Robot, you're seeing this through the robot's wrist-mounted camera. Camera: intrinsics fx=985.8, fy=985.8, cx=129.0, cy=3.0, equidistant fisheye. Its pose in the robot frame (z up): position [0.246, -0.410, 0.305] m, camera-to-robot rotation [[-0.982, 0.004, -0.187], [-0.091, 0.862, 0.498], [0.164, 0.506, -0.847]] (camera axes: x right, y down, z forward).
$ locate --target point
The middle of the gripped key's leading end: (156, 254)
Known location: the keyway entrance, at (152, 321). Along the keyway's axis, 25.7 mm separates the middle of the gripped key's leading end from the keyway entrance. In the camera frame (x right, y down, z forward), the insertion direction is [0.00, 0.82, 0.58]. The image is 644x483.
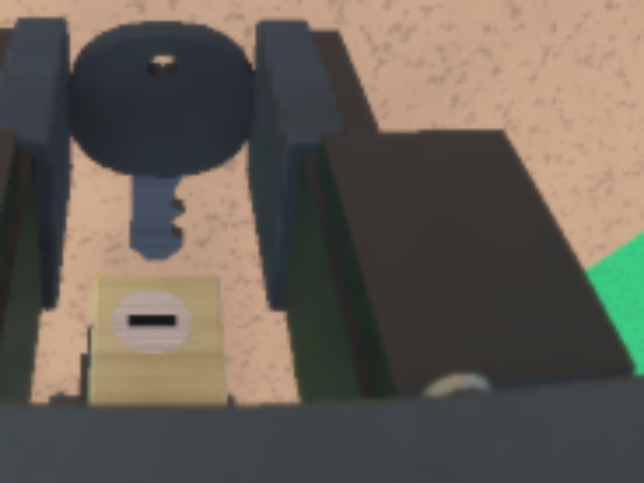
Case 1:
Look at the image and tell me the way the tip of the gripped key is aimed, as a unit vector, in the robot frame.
[-0.10, 0.99, -0.08]

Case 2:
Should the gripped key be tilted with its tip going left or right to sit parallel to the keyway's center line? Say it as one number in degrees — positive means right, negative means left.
0.0

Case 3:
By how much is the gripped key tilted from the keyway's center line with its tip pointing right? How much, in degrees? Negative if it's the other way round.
0.0

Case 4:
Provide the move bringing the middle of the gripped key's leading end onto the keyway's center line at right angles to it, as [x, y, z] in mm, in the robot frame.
[-0.8, -0.5, -5.9]

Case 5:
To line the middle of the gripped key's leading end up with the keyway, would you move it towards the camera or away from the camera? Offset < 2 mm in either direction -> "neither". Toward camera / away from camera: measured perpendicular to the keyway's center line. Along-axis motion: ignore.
Away

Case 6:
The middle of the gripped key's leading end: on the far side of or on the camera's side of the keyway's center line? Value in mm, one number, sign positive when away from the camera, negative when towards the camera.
-6.0

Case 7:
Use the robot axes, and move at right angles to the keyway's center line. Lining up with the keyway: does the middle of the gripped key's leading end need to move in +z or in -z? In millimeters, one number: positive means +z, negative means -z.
-5.9

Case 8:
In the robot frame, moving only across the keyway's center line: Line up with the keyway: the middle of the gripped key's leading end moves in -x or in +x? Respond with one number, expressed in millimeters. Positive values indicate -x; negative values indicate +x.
+0.8

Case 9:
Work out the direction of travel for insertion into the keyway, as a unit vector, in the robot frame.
[-0.10, 0.99, -0.08]

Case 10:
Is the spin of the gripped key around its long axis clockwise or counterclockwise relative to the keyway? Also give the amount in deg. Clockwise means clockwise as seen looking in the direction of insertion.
0.0°

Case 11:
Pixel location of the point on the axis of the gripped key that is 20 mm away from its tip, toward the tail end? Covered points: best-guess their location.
(159, 162)

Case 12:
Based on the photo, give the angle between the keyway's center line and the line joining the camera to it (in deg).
36.2

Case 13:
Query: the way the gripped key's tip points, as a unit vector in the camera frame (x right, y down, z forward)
[0.00, 0.82, 0.58]

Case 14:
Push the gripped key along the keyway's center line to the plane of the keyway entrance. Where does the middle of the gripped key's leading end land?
(153, 349)
